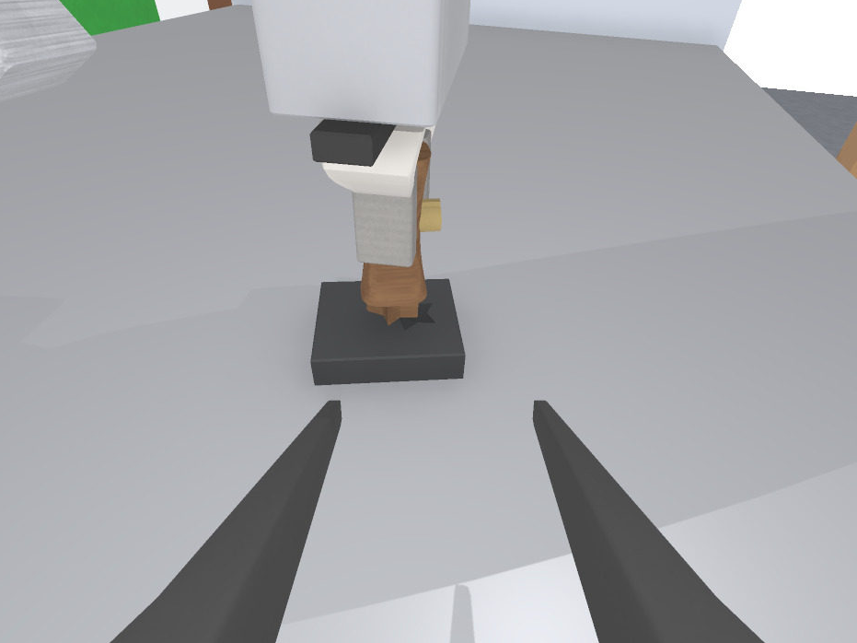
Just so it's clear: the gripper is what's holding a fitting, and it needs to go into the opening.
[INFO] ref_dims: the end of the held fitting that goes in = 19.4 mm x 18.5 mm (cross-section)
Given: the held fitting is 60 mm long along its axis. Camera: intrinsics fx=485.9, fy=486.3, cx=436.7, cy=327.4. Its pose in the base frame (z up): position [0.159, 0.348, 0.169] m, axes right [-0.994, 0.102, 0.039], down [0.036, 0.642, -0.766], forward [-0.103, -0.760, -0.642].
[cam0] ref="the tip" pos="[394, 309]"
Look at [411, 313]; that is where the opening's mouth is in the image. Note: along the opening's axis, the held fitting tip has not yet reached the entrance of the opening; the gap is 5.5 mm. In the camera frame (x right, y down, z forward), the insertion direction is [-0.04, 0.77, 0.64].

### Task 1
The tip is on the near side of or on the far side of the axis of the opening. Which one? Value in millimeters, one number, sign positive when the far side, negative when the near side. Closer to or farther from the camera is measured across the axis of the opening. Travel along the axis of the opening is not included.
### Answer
-4.5

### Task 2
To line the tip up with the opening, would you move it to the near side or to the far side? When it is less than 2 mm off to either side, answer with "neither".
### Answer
far side

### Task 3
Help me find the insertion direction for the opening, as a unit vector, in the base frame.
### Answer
[0.00, 0.00, -1.00]

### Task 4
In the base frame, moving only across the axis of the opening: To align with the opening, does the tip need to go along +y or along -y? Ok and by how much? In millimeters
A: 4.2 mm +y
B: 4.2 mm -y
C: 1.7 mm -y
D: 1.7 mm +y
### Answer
B

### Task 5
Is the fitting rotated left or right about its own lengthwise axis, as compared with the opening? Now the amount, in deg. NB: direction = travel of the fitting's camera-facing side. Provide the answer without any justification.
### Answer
right, 3°

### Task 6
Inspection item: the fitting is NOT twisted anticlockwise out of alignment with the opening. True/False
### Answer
False

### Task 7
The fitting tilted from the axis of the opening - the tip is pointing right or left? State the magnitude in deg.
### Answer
0°

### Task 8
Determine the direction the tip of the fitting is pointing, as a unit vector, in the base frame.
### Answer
[0.00, 0.00, -1.00]

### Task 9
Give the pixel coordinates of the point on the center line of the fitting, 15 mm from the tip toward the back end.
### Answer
[393, 276]

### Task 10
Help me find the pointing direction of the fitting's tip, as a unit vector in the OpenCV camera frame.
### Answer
[-0.04, 0.76, 0.64]

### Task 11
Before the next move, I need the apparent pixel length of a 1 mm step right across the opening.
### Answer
2.5

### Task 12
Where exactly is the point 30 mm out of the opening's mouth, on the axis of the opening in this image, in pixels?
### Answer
[412, 247]

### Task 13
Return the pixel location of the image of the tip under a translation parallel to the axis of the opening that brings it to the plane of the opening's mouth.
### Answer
[394, 320]

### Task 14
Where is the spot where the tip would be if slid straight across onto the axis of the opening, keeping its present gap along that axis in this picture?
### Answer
[411, 302]

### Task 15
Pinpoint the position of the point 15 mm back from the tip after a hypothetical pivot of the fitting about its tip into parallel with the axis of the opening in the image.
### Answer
[393, 276]
